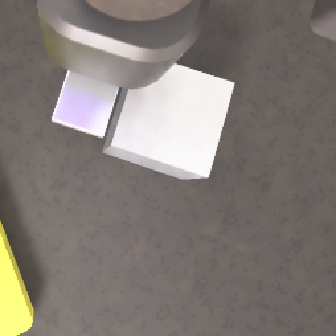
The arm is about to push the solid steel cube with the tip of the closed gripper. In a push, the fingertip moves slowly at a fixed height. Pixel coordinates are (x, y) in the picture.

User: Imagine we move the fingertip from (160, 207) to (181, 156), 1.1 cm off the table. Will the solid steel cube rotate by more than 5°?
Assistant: Yes
